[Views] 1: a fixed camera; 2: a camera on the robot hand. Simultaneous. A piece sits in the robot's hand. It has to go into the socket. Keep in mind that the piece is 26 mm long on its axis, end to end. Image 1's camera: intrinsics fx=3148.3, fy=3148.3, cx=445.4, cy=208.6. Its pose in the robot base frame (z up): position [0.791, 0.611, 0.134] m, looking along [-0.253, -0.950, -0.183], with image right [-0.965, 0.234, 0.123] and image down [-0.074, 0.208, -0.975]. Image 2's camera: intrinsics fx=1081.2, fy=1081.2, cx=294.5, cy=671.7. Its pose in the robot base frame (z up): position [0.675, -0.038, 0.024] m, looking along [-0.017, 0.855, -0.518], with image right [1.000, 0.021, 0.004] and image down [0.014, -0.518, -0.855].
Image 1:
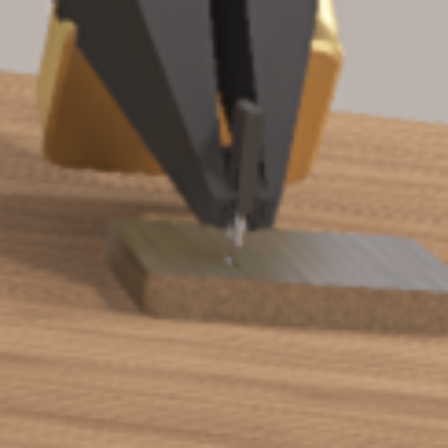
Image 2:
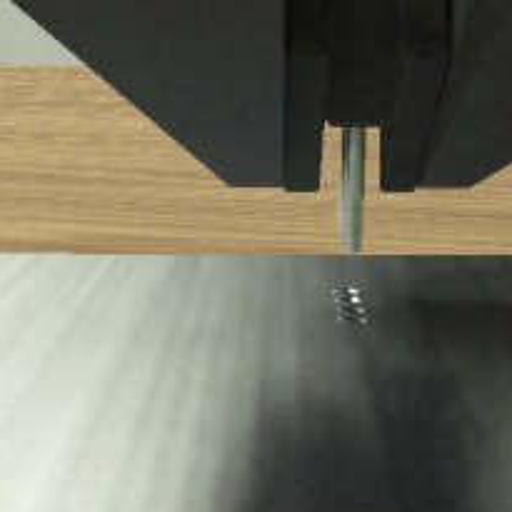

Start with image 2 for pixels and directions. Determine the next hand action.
It's lined up and straight, so slide it straight in.
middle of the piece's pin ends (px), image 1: x=234, y=241
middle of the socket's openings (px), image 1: x=232, y=260
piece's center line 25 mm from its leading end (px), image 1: x=249, y=112
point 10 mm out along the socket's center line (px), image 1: x=238, y=209
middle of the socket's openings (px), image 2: x=347, y=305
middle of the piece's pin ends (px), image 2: x=349, y=239
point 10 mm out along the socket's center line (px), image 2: x=353, y=121
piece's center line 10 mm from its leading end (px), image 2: x=354, y=44
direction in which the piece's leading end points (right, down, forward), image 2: [0.00, 0.86, 0.52]
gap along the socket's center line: 3.8 mm
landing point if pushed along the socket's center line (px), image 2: x=347, y=304
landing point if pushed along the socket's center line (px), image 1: x=232, y=260

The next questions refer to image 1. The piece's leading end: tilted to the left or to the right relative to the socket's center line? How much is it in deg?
0°
